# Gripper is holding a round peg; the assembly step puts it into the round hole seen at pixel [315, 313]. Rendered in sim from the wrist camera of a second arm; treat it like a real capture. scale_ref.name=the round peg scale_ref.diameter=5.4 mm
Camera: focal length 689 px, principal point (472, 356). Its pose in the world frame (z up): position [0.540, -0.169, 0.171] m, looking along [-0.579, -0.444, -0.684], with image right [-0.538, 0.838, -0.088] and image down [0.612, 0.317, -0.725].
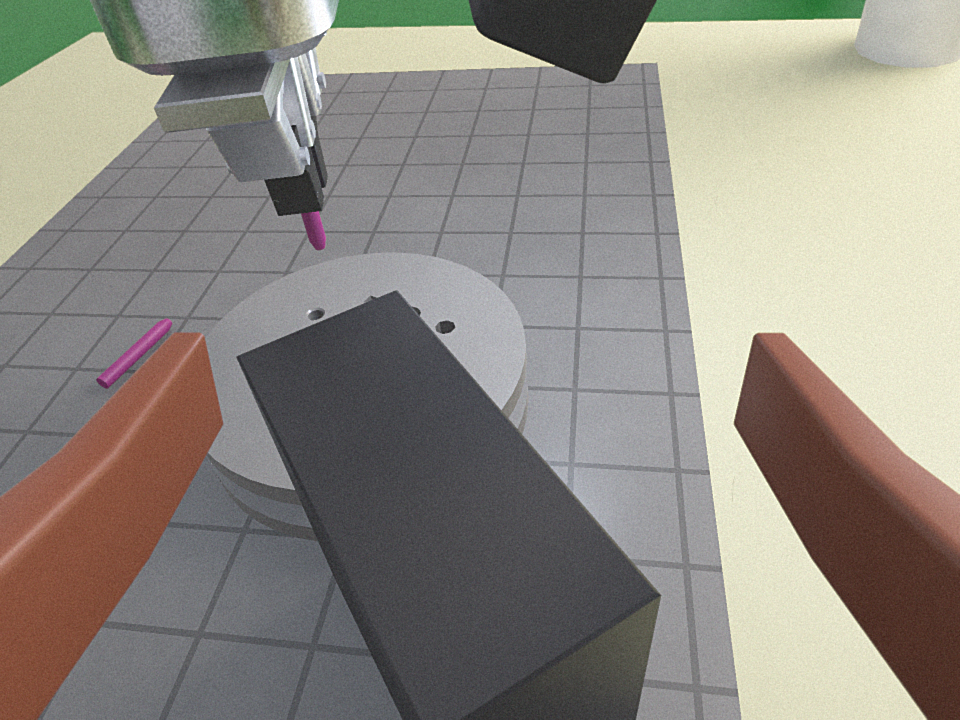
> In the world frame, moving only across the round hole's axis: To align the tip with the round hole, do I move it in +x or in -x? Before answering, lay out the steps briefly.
Move right ≈ -7.8 mm, along [-0.79, 0.62, 0.00]
Move away from the camera ≈ 2.3 mm, along [-0.62, -0.79, 0.00]
x: -7.8 × -0.79 + 2.3 × -0.62 = 4.7 mm
Final answer: +x
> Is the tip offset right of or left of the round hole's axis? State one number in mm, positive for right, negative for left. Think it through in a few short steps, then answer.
Tip at (320, 247), round hole at (315, 313)
Gap along the axis ≈ 26.9 mm
Pushed straight in, it lands at (338, 311)
Its miss has a component of 22.9 px right
Scale that way ≈ 2.92 px/mm
Offset = 22.9 / 2.92 = 7.8 mm
Final answer: +7.8
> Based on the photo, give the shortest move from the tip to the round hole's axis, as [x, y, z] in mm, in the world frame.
[4.7, -6.7, 0.0]
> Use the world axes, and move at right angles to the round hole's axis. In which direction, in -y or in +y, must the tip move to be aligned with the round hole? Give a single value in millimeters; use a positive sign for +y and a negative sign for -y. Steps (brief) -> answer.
Move right ≈ -7.8 mm, along [-0.79, 0.62, 0.00]
Move away from the camera ≈ 2.3 mm, along [-0.62, -0.79, 0.00]
y: -7.8 × 0.62 + 2.3 × -0.79 = -6.7 mm
Final answer: -6.7
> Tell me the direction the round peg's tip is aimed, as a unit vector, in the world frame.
[-0.01, 0.00, -1.00]
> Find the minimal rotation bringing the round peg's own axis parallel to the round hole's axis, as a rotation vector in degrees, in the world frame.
[0, -1, 0]
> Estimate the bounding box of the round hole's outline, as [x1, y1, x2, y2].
[307, 308, 323, 319]
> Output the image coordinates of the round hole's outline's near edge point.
(316, 318)
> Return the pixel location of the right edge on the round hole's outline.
(323, 311)
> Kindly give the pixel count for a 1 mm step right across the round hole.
2.9
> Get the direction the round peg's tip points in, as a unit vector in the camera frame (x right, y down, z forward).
[0.09, 0.72, 0.69]
